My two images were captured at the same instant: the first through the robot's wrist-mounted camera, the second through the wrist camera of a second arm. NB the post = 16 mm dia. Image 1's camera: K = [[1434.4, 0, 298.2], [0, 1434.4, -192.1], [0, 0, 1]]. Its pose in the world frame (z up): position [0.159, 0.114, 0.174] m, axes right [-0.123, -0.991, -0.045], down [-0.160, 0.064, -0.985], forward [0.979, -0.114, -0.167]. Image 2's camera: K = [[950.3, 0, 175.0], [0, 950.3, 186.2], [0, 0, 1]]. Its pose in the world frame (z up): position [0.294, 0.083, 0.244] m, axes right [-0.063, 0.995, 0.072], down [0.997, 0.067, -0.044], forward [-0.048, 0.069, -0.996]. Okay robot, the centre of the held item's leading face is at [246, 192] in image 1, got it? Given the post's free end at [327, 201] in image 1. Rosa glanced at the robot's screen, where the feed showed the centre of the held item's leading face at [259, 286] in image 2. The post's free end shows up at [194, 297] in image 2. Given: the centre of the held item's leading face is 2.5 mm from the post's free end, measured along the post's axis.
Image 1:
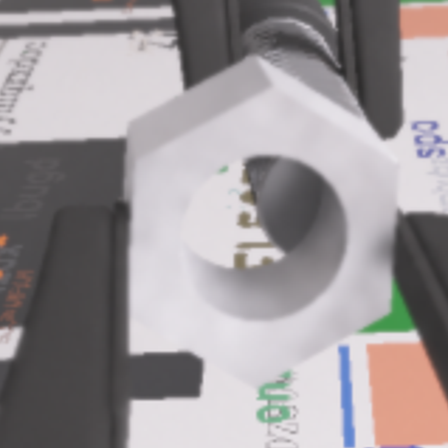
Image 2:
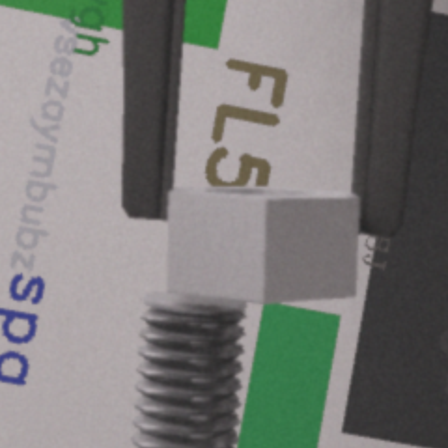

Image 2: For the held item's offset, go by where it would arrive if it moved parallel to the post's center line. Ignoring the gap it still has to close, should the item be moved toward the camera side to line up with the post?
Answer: No

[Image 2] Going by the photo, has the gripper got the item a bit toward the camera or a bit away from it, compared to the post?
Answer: A bit toward the camera, 2 mm.

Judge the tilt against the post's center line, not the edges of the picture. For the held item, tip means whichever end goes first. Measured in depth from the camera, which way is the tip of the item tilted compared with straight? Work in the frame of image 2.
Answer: Away from the camera

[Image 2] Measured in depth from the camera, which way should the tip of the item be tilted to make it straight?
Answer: Toward the camera

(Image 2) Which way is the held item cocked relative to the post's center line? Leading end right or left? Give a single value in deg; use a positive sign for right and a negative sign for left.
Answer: 3

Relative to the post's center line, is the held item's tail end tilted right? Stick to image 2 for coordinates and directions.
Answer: no

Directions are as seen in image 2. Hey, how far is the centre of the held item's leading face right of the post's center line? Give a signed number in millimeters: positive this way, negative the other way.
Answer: 9

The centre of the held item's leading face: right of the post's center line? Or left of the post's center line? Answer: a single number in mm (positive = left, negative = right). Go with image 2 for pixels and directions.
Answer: -9
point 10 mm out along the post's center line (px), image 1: [341, 238]
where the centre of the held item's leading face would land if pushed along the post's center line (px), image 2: [258, 303]
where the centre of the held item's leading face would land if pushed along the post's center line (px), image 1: [244, 183]

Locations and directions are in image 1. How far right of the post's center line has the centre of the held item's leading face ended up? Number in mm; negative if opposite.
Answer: -8

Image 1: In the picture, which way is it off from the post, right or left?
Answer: left
